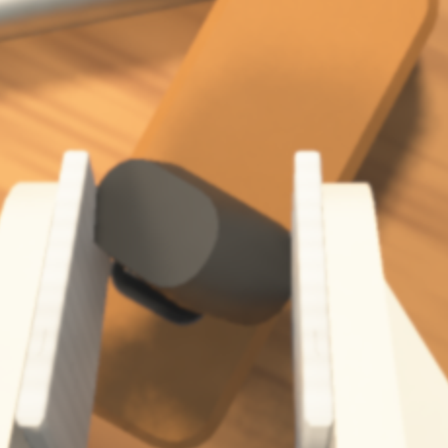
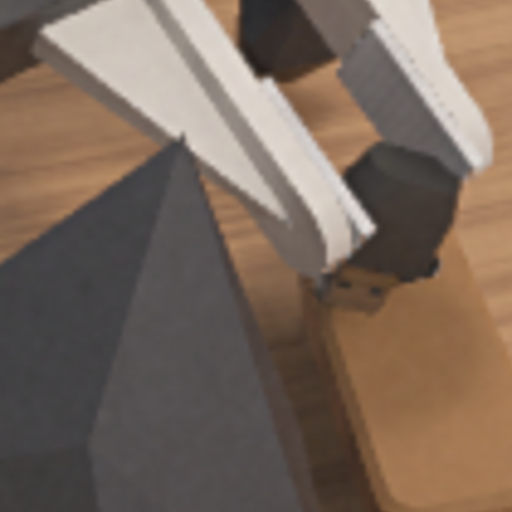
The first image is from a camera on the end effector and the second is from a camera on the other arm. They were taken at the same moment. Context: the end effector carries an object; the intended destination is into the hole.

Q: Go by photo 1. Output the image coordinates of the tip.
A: (265, 271)
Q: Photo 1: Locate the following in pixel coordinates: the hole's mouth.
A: (161, 282)
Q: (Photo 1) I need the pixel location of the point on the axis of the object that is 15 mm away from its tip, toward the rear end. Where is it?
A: (208, 246)
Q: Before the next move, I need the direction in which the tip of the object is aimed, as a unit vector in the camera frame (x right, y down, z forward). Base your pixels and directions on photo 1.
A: [0.42, 0.27, 0.87]
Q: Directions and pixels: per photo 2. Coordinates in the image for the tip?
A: (344, 297)
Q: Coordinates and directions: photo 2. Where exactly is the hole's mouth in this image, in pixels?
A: (399, 268)
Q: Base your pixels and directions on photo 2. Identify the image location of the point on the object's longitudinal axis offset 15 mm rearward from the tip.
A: (382, 226)
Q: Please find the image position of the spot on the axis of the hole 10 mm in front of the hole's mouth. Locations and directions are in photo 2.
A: (397, 222)
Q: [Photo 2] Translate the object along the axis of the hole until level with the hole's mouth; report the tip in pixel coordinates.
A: (345, 310)
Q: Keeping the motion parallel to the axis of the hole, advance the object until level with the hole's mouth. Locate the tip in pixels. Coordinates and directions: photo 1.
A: (265, 271)
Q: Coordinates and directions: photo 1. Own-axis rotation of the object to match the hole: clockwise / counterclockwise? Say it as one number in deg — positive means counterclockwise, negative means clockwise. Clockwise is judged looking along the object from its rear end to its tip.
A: 1.5
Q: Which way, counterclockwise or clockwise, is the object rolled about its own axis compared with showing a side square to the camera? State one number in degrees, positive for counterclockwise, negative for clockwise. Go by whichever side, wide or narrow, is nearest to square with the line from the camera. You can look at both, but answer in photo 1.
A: -6.7
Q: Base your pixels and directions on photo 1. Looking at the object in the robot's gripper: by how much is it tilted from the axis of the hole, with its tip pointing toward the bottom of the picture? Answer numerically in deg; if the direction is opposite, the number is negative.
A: 12.2
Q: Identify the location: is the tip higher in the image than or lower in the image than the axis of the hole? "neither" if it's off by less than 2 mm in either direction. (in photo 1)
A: neither
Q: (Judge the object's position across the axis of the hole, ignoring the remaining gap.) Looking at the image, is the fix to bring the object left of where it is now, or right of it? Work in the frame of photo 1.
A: The fix is to bring it left.
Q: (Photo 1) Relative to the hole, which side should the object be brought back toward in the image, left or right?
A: Left
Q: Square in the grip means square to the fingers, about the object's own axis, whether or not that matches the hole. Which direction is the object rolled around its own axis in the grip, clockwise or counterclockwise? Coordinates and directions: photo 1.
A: Clockwise
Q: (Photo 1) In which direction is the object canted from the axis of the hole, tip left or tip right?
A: Right
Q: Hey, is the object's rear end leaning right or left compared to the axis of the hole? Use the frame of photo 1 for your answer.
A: Left
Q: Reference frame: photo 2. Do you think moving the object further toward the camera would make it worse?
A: Yes
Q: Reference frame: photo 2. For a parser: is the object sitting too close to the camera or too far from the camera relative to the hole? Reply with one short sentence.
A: It is too close to the camera.
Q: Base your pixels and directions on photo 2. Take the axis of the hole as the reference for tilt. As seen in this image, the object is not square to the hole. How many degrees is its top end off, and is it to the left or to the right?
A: 27.6 degrees, to the right
